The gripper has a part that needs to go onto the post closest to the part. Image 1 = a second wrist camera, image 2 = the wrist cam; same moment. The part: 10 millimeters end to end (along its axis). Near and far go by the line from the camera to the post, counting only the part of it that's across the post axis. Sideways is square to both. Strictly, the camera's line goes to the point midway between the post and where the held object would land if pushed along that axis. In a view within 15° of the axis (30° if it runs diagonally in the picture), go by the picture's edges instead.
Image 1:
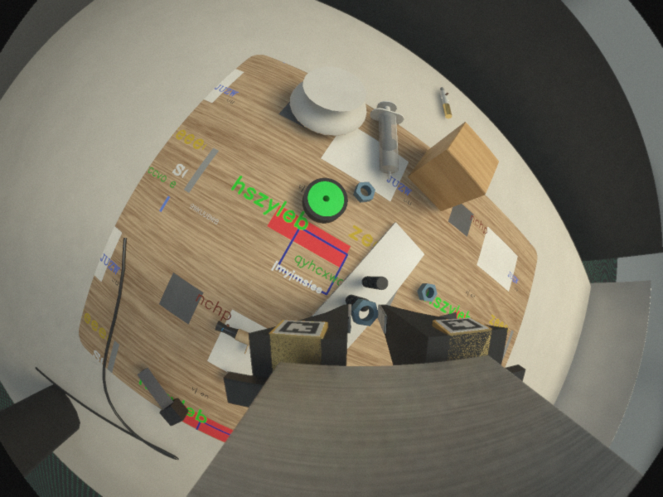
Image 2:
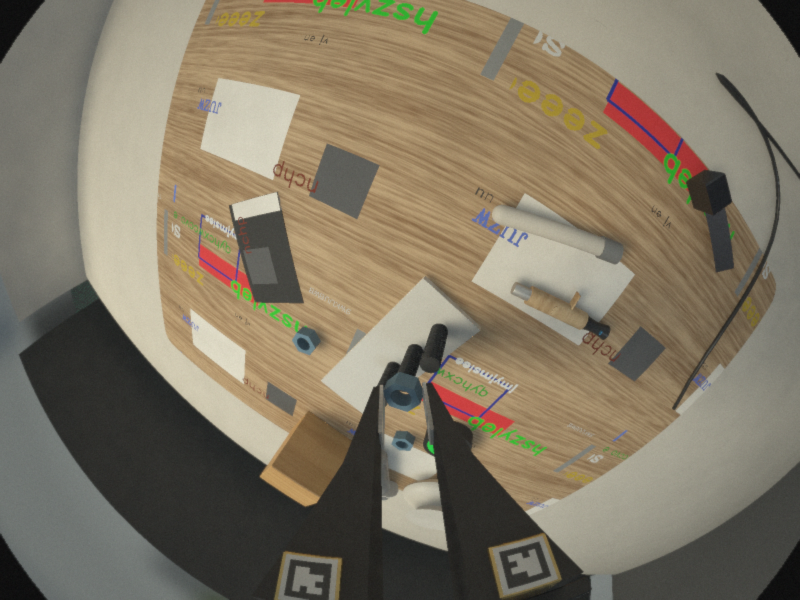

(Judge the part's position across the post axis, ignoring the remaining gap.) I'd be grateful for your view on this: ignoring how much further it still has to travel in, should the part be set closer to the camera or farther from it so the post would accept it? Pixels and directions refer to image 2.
farther
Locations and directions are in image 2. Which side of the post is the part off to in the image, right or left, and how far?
Right, 2.2 mm
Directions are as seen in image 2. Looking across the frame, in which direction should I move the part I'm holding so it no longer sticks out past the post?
To the left.
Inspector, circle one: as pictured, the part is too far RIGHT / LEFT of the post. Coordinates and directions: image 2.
Right
